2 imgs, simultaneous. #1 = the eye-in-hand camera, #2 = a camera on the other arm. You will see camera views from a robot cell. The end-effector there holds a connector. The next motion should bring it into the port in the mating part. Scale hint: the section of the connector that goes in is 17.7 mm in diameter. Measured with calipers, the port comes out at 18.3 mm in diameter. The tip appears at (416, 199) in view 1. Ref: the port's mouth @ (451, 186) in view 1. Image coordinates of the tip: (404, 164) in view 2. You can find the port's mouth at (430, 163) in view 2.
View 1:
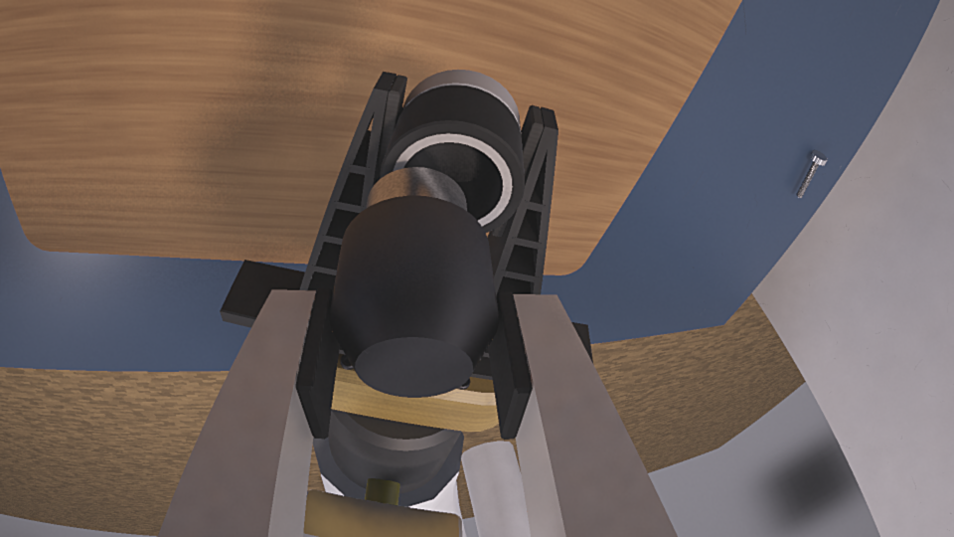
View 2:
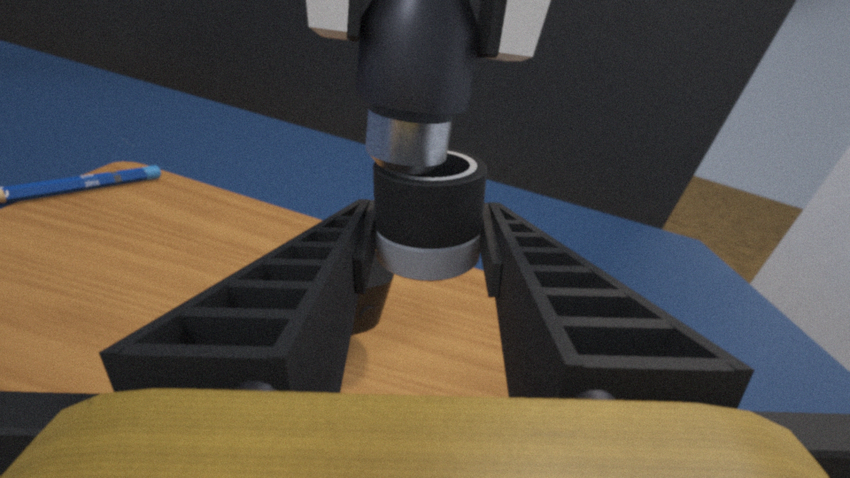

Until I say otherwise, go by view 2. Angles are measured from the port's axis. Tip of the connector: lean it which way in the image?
Right
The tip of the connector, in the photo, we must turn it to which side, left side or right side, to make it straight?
right
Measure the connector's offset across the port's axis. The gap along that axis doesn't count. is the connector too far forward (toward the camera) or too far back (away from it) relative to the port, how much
too far forward, 3.6 mm
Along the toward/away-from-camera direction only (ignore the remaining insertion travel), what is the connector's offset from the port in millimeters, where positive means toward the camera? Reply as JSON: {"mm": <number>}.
{"mm": 3.6}
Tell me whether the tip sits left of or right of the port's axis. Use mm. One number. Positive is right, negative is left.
-5.7
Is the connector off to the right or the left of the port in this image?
The left
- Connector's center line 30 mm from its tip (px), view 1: (414, 338)
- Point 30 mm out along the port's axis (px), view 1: (434, 322)
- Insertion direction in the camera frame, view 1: [0.04, -0.72, 0.69]
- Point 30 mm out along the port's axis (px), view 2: (433, 19)
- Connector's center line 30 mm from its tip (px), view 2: (422, 15)
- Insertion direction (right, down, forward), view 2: [-0.02, 0.88, 0.47]
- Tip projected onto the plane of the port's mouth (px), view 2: (404, 168)
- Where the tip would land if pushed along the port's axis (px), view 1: (417, 196)
